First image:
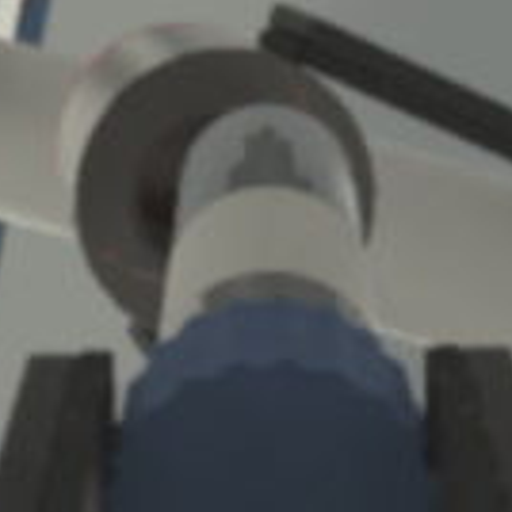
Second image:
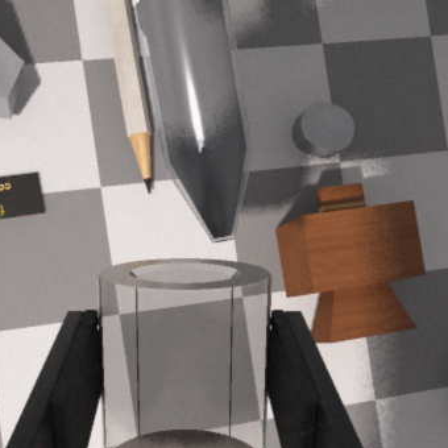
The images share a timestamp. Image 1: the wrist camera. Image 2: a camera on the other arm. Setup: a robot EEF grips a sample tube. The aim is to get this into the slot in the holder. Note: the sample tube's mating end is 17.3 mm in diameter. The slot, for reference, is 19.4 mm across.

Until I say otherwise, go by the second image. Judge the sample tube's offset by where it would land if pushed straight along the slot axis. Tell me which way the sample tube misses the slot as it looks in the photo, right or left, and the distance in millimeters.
Right, 8 millimeters
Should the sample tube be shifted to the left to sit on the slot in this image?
Yes
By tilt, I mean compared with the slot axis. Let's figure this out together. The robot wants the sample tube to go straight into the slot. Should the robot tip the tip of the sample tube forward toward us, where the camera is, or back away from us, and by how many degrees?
Back away from us, 4 degrees.
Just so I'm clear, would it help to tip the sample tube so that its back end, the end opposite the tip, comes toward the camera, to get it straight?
Yes
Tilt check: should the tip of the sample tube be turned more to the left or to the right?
left
